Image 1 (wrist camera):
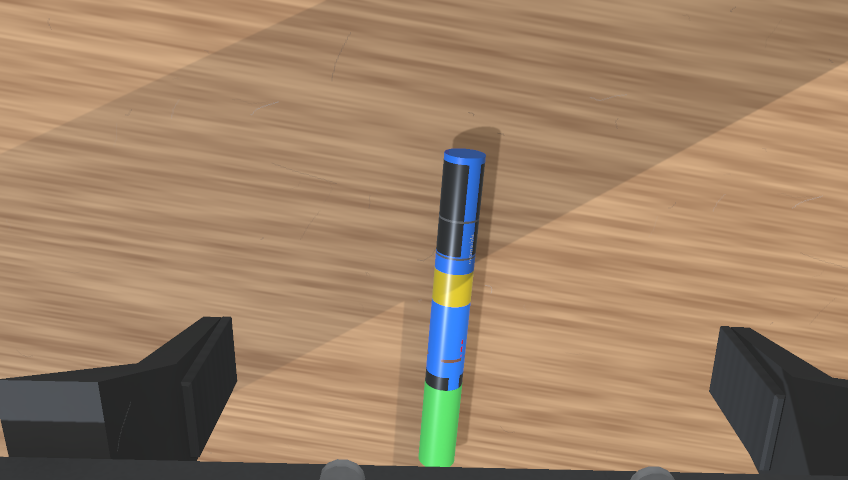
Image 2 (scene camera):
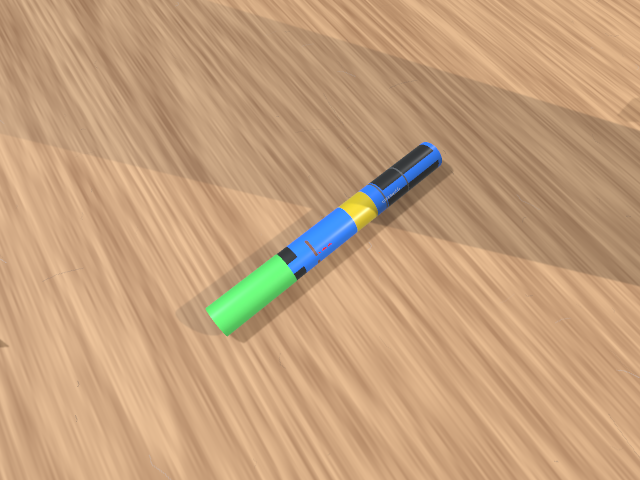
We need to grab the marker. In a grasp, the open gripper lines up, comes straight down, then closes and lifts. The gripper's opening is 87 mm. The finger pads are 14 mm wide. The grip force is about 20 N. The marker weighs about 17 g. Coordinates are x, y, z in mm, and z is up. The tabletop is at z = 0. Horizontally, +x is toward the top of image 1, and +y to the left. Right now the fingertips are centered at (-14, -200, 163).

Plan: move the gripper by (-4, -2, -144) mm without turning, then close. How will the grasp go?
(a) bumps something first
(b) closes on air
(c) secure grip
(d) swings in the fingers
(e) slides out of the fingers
b

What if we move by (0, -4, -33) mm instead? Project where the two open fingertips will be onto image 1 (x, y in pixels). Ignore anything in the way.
(290, 277) and (677, 284)

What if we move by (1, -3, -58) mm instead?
(306, 237) and (645, 243)

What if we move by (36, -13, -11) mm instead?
(307, 144) and (797, 152)

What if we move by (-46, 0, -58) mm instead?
(304, 394) and (617, 400)
